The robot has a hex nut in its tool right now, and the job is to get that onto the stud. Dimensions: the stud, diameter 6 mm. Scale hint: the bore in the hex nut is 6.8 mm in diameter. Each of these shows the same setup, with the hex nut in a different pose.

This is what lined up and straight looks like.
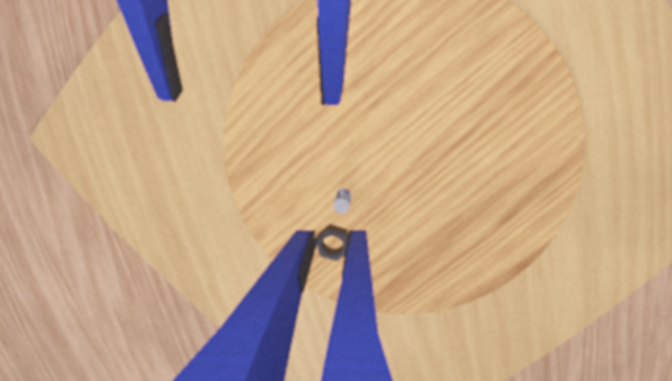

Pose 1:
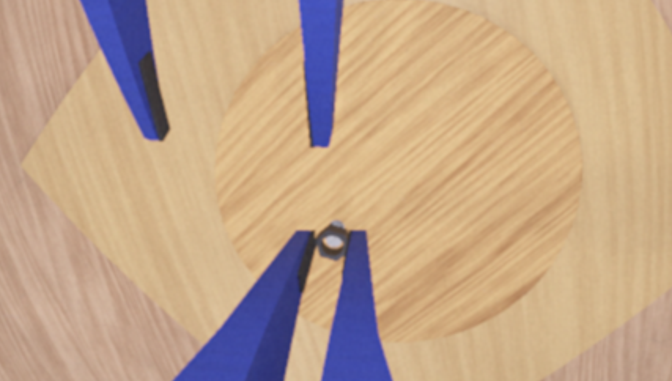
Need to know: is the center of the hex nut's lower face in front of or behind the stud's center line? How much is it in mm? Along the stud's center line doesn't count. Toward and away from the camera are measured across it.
10.1 mm in front
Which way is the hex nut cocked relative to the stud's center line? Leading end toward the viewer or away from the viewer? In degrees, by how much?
0°
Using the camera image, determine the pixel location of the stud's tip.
[333, 239]

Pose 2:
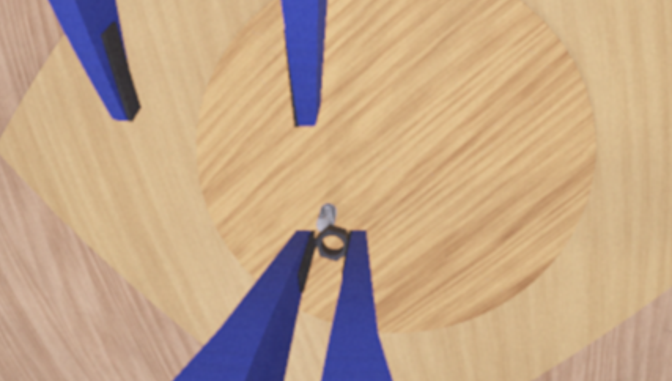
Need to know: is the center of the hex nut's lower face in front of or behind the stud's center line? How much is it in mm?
0.6 mm behind
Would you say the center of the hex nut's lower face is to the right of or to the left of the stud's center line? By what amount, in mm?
3.7 mm right
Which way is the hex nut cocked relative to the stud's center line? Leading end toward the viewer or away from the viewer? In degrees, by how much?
5° away
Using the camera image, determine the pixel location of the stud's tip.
[325, 225]

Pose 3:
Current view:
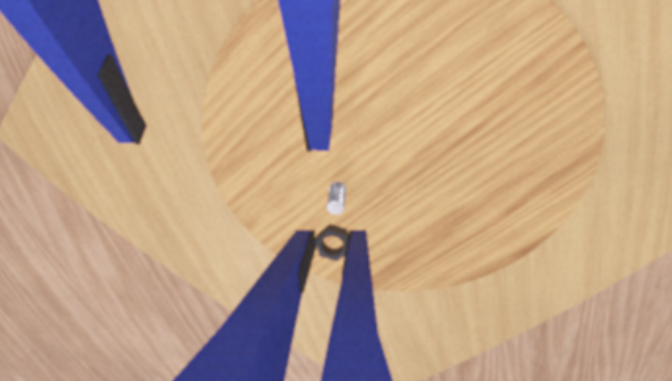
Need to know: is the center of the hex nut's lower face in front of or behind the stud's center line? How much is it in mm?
1.8 mm behind
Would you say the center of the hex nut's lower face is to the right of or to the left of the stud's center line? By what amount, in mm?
0.8 mm right
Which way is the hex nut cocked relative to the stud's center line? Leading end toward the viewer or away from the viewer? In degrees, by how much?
16° away
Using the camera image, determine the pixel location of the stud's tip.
[335, 207]

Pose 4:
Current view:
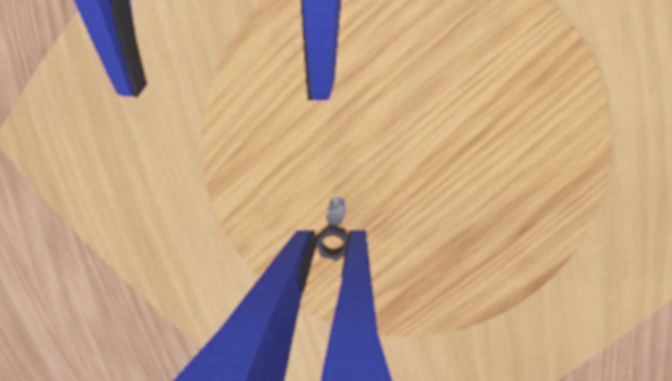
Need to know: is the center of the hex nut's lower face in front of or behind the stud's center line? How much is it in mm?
6.5 mm behind
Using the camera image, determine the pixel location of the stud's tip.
[334, 218]

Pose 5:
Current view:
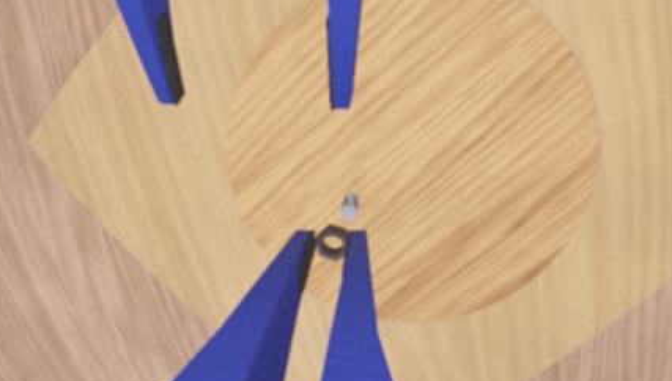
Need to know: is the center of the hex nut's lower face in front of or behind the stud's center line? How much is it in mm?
0.9 mm behind
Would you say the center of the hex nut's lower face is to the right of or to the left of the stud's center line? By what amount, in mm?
3.0 mm left
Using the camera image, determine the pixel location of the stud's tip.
[348, 213]
